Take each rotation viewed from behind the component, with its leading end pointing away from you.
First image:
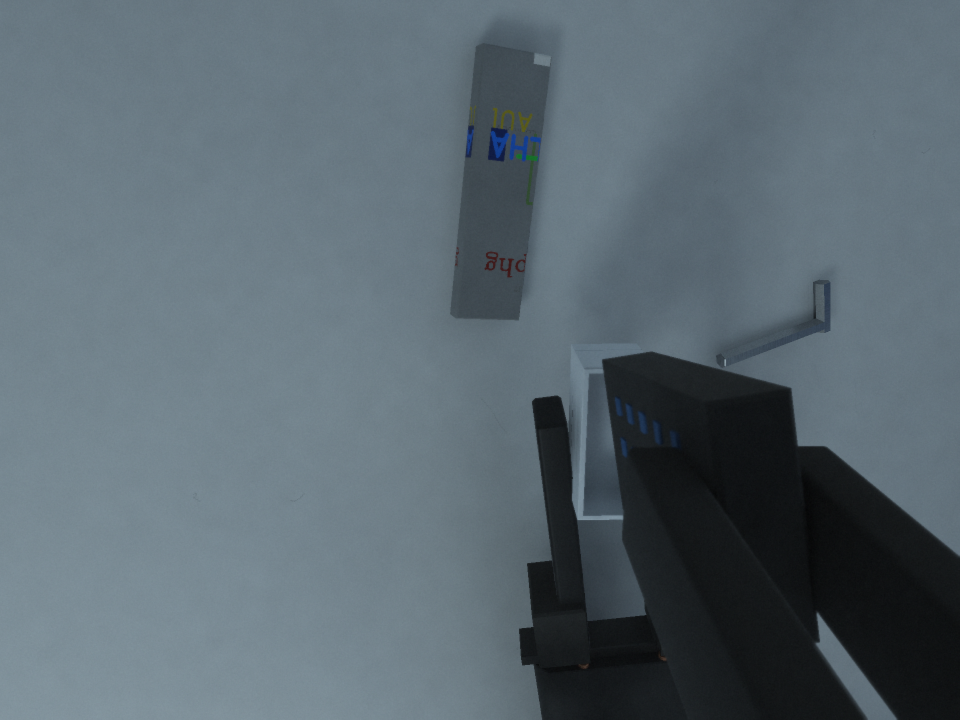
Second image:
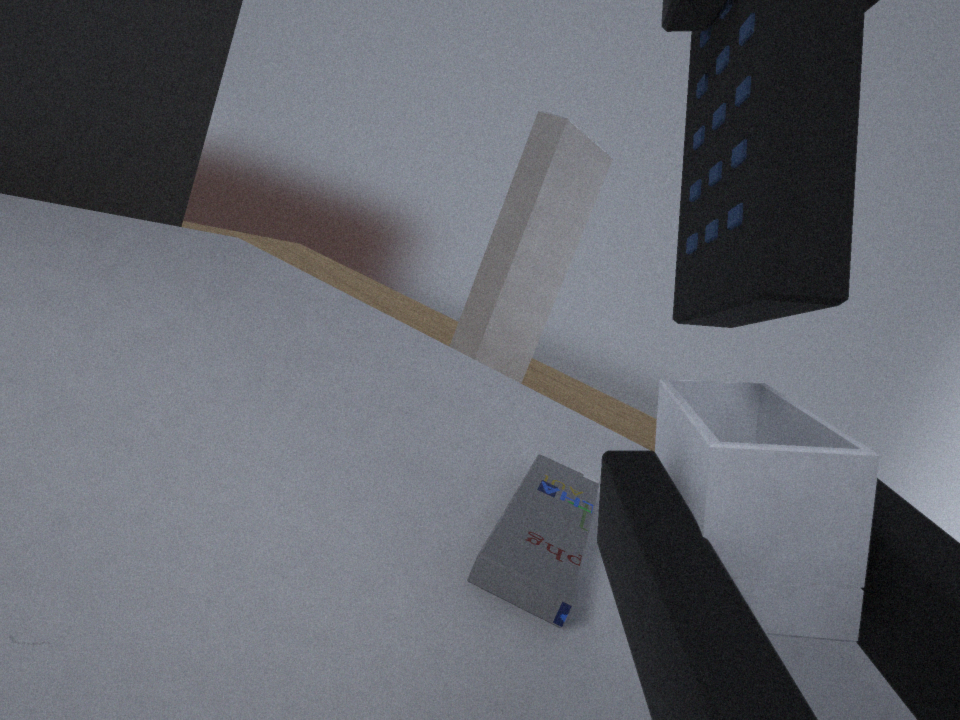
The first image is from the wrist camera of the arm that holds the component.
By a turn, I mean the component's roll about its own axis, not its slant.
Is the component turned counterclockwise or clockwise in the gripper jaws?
counterclockwise

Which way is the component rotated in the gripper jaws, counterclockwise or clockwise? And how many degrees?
counterclockwise, 8°
